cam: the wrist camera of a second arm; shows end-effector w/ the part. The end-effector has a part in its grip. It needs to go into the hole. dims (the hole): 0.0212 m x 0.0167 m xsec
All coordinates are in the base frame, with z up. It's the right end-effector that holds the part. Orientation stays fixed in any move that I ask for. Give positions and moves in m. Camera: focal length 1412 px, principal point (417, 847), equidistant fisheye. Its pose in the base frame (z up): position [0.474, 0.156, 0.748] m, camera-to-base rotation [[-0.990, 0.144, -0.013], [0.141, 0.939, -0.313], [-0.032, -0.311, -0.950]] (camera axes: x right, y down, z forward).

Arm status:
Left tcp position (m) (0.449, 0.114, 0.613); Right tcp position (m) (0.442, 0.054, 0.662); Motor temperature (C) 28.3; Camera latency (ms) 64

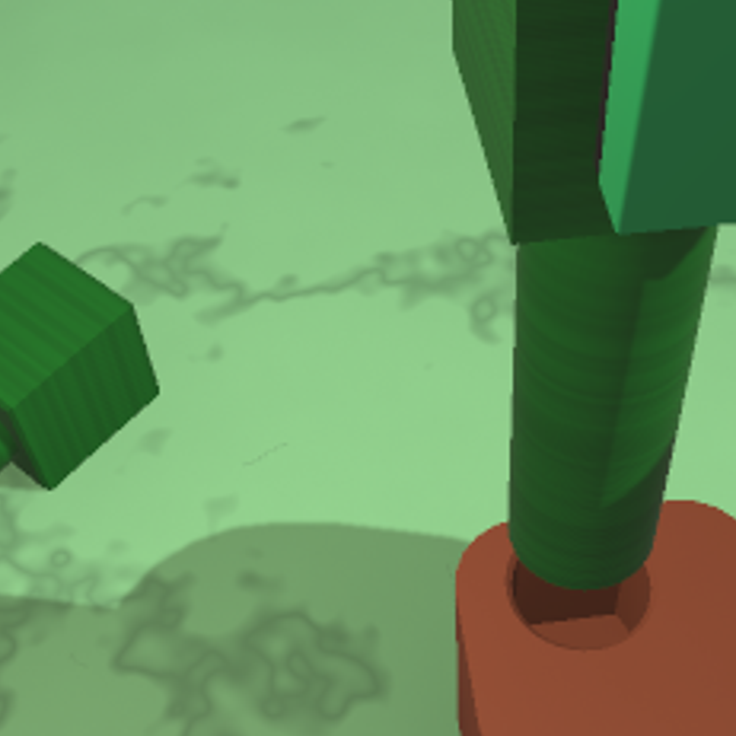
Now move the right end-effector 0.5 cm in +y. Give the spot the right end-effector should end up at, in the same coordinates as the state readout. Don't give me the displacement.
(0.442, 0.059, 0.662)
